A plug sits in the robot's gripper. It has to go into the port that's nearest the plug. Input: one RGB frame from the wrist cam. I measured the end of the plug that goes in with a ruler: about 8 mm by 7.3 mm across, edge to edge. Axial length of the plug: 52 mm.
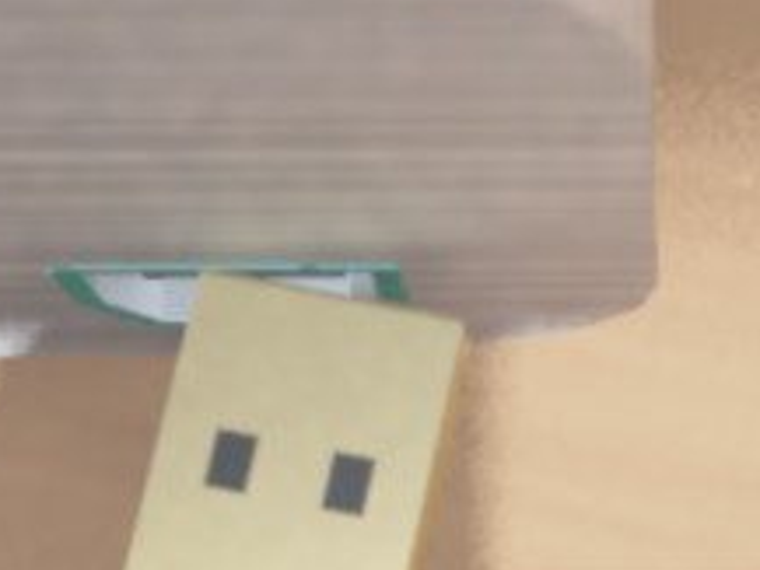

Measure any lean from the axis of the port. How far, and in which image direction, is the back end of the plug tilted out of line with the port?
13° to the left
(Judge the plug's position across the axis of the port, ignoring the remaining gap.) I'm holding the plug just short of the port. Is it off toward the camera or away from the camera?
It's off toward the camera.
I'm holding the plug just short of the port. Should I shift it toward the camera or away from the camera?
I should shift it away from the camera.
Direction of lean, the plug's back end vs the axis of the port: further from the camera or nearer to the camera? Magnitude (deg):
3° nearer
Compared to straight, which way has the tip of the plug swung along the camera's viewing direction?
Away from the camera
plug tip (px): x=345, y=321
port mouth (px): x=241, y=296
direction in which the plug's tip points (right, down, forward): [0.19, -0.95, 0.26]
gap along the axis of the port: 1.2 mm
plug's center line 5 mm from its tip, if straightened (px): x=344, y=481
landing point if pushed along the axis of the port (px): x=346, y=282
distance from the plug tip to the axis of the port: 4.1 mm
